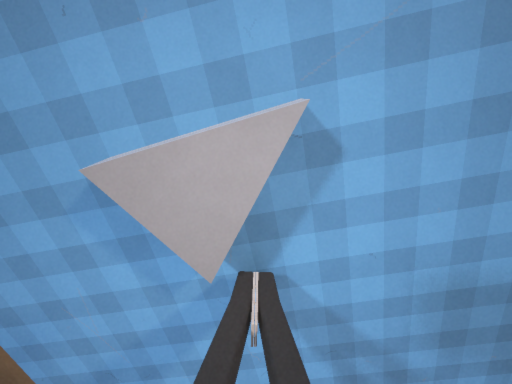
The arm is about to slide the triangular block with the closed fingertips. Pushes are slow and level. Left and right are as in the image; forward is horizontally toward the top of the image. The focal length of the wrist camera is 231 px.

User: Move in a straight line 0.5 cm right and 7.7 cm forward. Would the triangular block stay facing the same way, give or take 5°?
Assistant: No

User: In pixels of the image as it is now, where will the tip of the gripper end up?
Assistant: (269, 118)

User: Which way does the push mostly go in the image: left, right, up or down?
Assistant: up

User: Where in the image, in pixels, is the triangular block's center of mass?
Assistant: (202, 186)

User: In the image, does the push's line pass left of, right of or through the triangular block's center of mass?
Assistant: Right of it
